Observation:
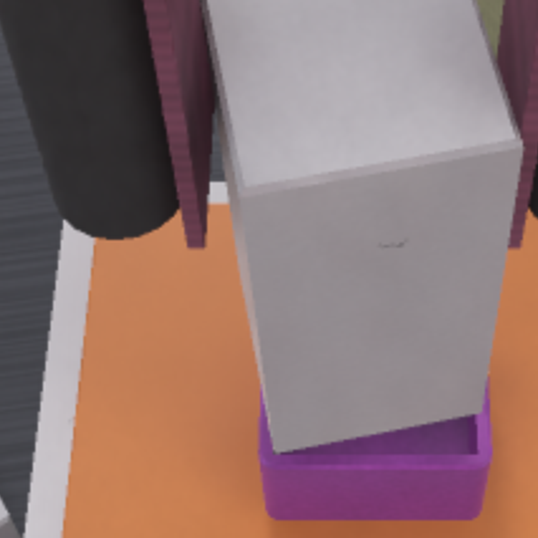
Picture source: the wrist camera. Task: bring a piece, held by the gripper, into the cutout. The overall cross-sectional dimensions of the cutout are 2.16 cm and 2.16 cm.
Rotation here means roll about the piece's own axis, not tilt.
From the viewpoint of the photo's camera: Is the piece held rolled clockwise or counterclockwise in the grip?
Counterclockwise

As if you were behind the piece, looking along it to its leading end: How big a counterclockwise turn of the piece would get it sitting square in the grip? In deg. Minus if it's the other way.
-12
